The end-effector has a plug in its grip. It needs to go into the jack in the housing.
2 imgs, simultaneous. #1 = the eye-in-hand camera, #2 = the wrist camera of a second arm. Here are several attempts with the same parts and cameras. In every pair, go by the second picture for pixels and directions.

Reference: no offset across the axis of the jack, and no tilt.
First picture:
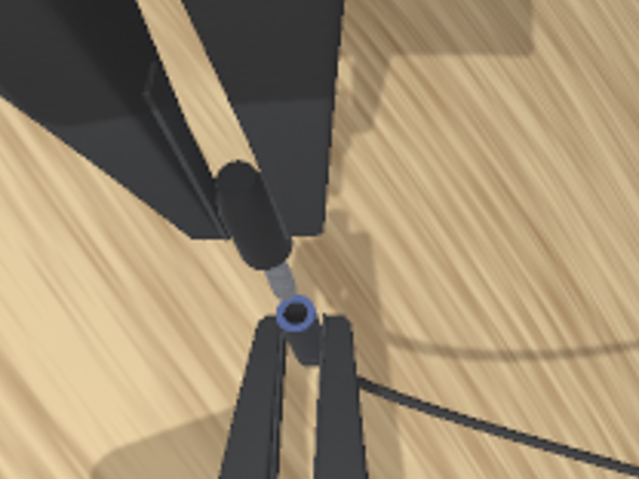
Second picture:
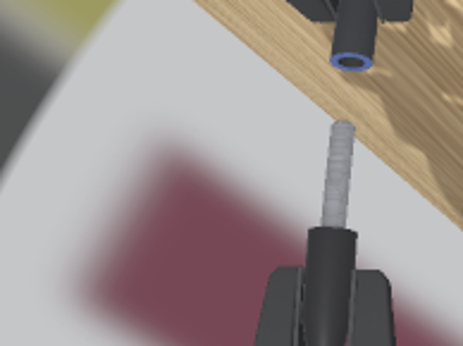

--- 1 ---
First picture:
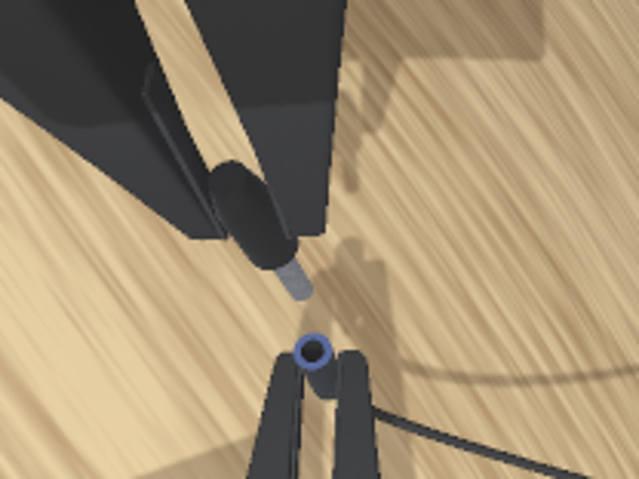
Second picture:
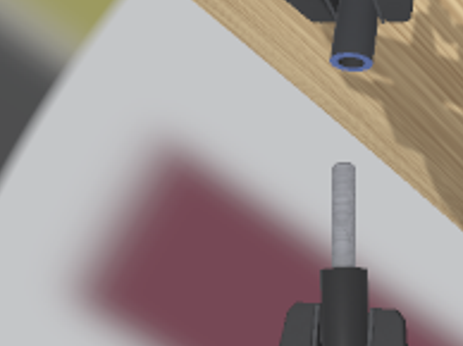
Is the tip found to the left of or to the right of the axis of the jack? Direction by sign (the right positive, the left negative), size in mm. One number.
0.8
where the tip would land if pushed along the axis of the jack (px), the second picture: [354, 74]

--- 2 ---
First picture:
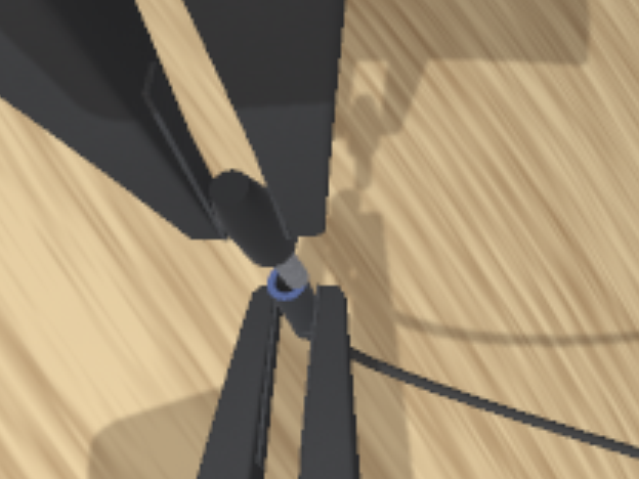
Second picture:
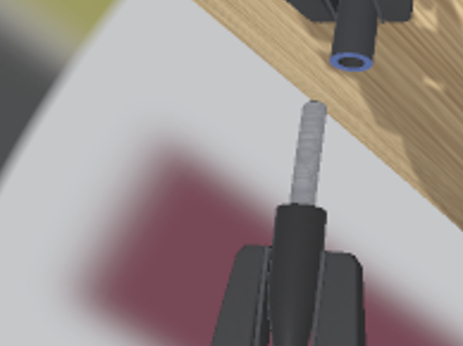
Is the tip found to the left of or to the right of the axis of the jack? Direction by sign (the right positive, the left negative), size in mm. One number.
-4.9
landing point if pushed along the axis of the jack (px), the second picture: [322, 54]

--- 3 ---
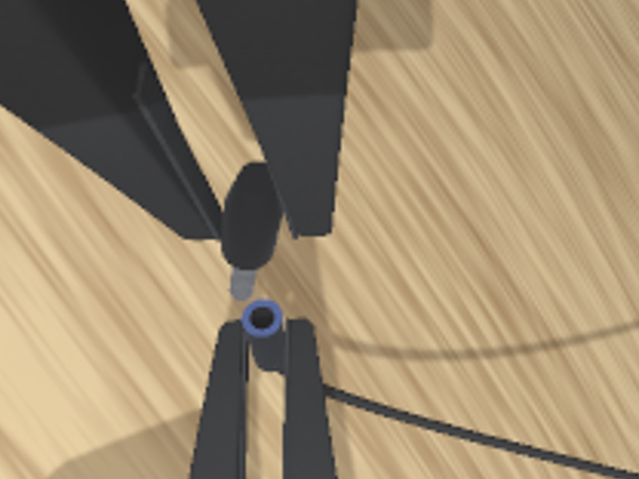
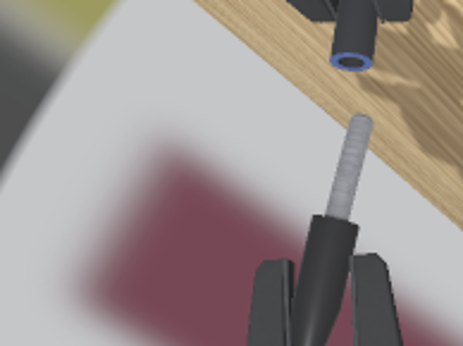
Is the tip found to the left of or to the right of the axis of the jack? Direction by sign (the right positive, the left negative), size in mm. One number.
3.1
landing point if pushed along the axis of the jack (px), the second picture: [369, 66]

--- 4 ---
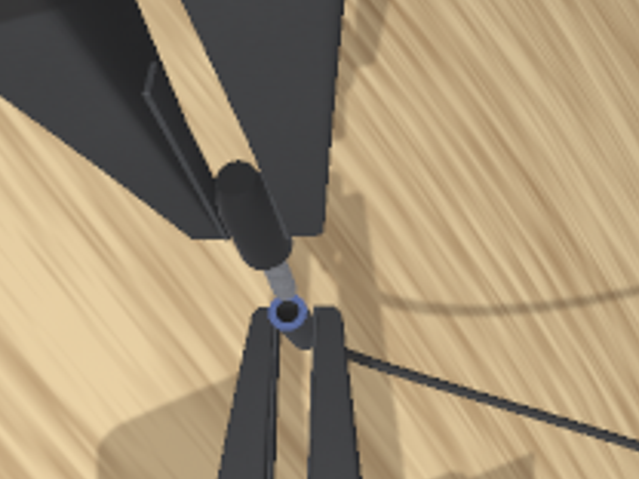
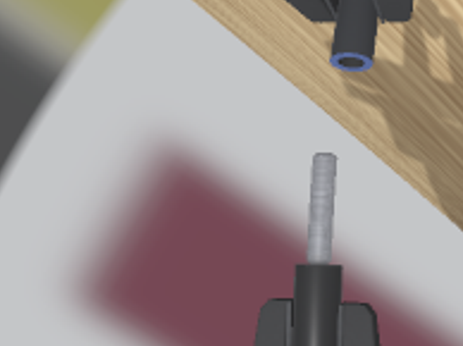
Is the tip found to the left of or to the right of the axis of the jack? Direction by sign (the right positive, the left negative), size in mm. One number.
-2.4
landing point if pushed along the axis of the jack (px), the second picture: [336, 62]

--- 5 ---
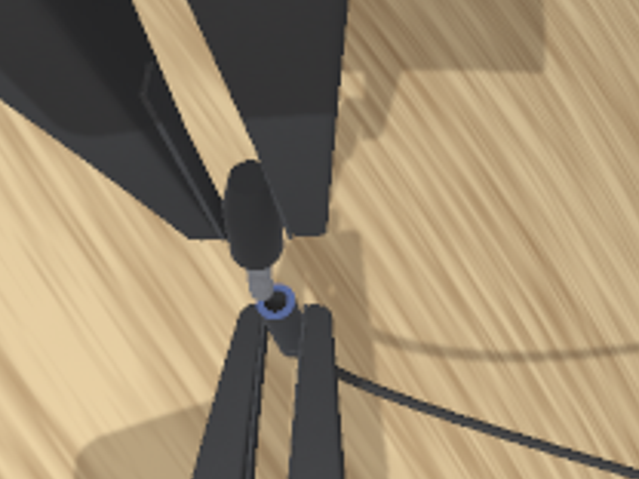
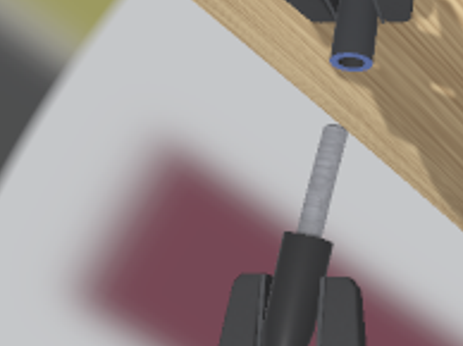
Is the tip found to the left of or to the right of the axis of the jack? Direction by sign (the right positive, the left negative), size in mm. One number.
-1.0
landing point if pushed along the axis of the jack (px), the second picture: [346, 53]
